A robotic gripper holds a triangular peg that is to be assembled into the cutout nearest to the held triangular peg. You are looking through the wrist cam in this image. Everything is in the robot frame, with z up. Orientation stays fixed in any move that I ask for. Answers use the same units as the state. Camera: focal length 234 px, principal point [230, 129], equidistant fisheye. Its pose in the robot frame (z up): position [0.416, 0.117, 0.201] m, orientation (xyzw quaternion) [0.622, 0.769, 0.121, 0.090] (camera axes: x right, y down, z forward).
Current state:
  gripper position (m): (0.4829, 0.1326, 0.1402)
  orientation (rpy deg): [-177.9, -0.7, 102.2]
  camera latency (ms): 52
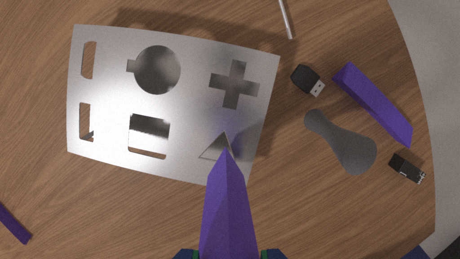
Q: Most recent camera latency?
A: 52 ms
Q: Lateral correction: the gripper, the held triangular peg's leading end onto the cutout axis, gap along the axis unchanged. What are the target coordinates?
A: (0.4786, 0.1272, 0.1402)
